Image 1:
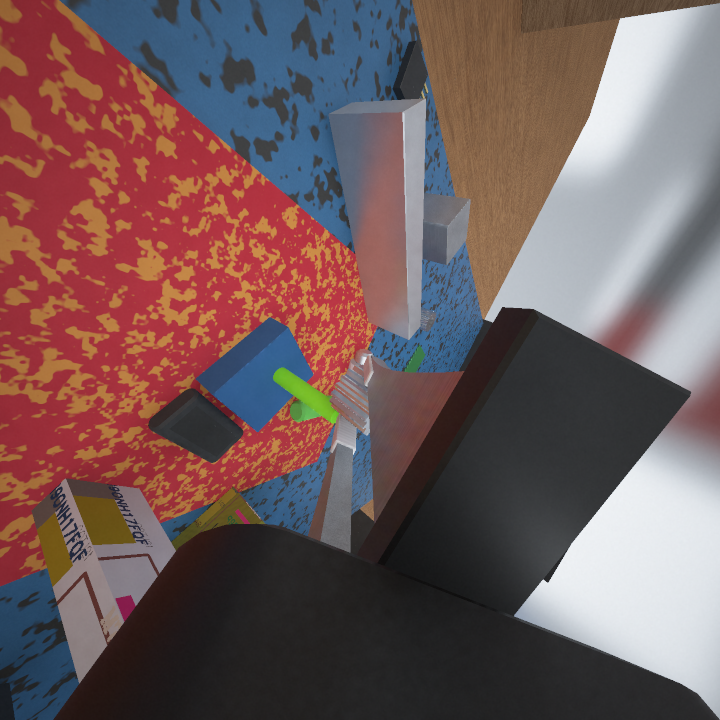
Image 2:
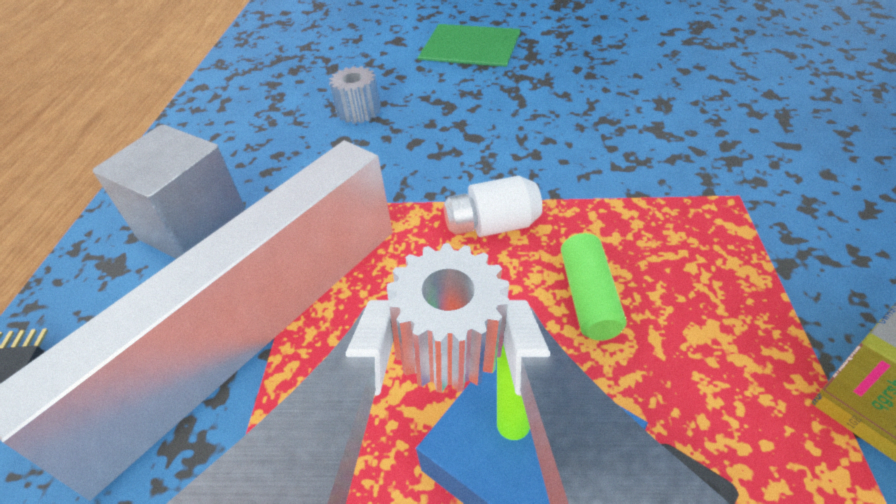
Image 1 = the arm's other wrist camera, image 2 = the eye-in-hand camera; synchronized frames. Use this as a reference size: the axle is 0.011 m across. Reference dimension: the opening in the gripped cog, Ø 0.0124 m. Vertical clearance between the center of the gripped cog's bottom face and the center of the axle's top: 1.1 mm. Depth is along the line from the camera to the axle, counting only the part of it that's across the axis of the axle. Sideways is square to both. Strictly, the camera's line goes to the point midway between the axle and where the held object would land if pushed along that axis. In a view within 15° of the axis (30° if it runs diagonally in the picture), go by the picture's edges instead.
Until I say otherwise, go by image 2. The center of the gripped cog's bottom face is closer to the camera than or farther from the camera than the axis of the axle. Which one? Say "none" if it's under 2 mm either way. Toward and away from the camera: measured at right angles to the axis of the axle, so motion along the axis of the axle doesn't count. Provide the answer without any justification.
closer
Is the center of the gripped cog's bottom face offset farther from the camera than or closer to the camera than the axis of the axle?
closer
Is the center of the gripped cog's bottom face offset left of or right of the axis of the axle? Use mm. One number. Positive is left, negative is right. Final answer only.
18.5
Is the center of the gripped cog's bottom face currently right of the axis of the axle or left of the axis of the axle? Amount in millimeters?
left, 18.5 mm
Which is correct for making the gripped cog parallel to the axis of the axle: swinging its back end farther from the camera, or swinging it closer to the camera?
farther
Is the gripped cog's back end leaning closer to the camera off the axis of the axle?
yes
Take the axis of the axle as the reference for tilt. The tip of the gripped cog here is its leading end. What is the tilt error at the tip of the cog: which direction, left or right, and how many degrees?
Left, 4°
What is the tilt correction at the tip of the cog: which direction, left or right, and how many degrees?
Right, 4°
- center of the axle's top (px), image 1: [337, 415]
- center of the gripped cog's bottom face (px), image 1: [348, 387]
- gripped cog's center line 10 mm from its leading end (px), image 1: [362, 397]
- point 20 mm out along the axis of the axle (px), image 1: [364, 434]
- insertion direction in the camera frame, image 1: [-0.77, -0.42, 0.47]
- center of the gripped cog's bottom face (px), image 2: [448, 343]
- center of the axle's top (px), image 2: [517, 336]
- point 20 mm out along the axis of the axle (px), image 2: [519, 288]
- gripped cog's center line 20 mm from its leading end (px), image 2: [448, 298]
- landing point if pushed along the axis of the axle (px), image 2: [448, 345]
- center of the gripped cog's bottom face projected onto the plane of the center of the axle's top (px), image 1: [347, 386]
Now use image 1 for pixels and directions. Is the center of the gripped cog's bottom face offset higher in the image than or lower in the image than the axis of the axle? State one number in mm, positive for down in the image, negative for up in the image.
-16.4
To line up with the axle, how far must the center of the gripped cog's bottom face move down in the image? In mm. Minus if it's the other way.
16.4
